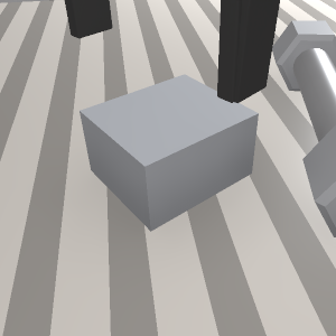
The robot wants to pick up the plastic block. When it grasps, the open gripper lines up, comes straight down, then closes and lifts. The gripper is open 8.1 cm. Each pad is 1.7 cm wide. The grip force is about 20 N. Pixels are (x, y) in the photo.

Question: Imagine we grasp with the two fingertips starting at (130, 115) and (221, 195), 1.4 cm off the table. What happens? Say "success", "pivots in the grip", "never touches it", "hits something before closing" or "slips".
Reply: success
